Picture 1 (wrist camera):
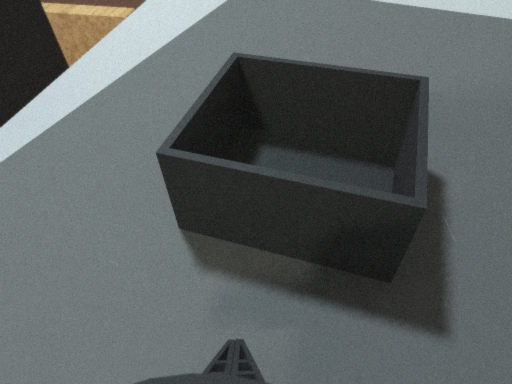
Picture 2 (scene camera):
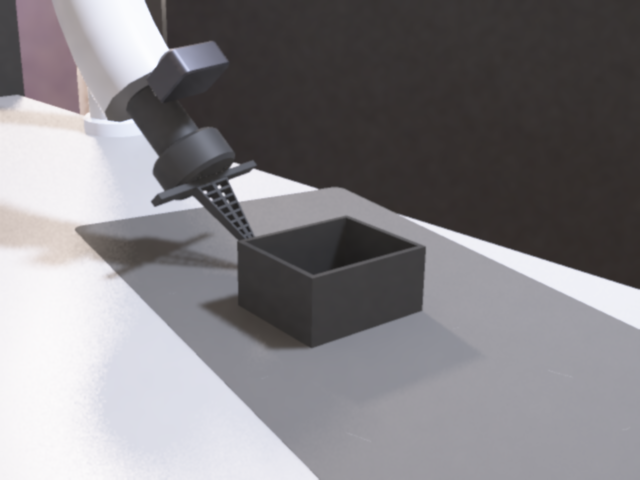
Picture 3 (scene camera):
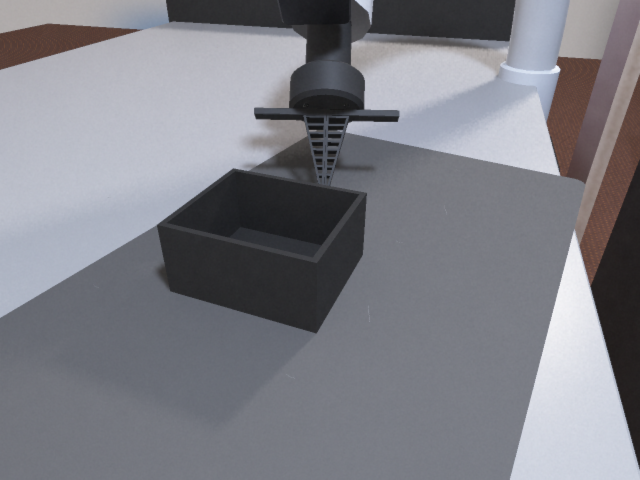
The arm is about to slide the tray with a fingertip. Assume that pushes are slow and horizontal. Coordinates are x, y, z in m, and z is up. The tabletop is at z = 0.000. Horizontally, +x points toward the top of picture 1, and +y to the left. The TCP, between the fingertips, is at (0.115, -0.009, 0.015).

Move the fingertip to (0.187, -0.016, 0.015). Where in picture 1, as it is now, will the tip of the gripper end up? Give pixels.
(256, 195)

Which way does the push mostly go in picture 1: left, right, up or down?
up

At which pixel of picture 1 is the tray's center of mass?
(301, 162)

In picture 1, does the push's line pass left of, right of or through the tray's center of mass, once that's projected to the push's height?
Left of it

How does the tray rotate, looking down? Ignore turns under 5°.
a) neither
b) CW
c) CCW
b

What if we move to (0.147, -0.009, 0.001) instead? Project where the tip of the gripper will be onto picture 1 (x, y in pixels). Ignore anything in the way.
(241, 284)

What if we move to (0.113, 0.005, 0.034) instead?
(188, 329)
